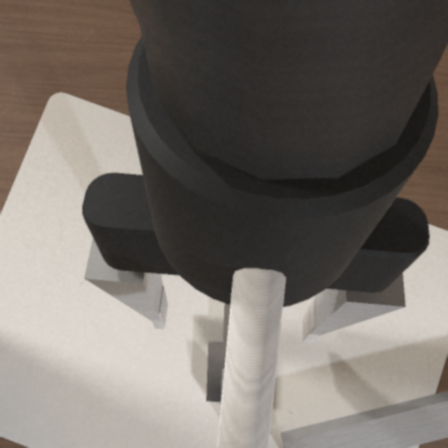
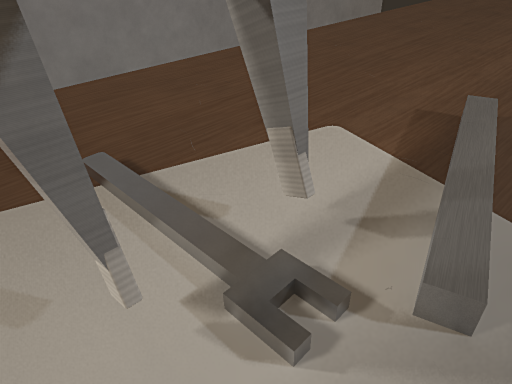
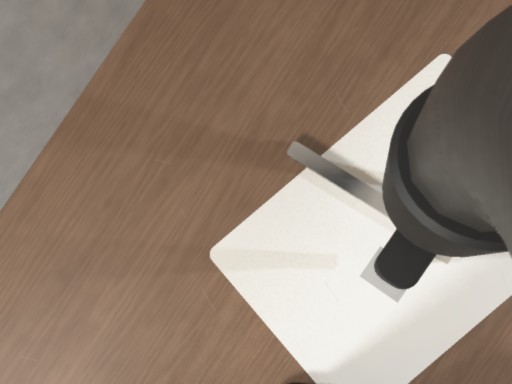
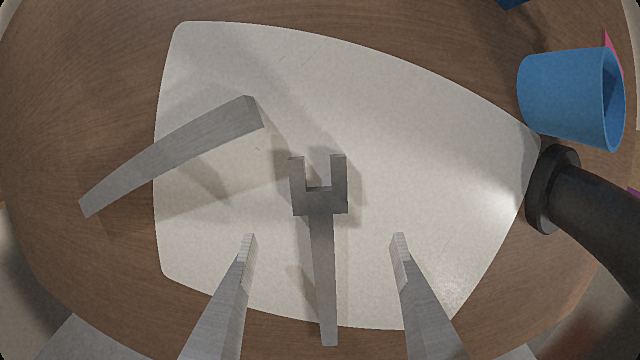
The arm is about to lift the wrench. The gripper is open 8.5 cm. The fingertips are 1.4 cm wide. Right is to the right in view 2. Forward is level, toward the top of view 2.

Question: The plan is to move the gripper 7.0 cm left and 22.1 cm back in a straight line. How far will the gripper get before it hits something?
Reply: About 14.5 cm
